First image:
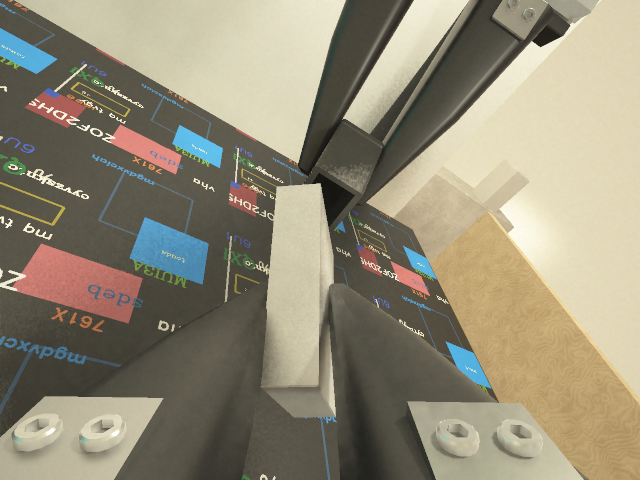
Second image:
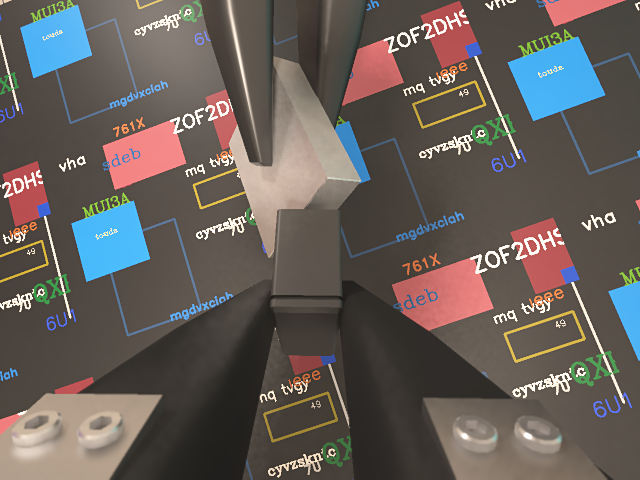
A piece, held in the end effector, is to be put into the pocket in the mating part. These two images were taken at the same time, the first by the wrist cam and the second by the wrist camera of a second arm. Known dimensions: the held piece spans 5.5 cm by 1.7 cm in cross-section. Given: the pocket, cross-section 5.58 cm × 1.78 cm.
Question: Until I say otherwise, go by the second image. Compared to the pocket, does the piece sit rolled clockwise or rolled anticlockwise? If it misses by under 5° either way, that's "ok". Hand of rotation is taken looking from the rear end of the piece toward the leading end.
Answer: Anticlockwise
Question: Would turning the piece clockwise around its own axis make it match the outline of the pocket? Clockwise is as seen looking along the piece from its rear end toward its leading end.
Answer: Yes
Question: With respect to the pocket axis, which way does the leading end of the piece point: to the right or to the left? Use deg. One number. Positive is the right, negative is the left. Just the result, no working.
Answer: +21
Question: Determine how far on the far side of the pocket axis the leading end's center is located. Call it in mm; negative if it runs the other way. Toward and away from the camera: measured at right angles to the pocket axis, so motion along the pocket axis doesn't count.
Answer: -7
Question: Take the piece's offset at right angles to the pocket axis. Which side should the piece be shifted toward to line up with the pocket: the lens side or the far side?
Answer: the far side
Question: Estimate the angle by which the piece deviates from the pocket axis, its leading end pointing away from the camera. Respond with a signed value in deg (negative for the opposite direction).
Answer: 0
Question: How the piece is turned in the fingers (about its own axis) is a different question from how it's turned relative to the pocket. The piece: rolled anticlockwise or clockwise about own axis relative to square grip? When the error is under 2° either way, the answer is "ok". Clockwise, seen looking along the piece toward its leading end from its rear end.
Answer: Anticlockwise
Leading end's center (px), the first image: (308, 224)
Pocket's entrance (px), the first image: (311, 219)
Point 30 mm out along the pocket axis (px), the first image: (286, 267)
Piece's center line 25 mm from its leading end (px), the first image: (307, 275)
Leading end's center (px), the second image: (311, 222)
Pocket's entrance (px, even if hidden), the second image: (309, 249)
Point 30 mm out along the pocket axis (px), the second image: (311, 192)
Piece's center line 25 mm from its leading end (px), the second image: (292, 178)
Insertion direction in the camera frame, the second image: [-0.01, 0.87, -0.49]
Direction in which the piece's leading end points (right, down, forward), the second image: [0.35, 0.82, -0.45]
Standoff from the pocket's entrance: 9 mm
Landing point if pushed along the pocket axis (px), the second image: (310, 241)
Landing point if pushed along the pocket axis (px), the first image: (316, 211)
